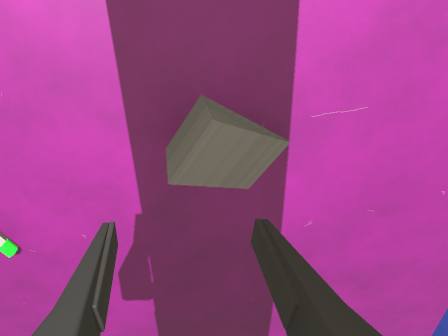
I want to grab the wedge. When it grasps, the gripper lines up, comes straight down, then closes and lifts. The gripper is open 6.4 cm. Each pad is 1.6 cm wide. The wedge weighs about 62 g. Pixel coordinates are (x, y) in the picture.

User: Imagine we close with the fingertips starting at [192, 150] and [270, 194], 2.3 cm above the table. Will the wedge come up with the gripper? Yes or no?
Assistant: No
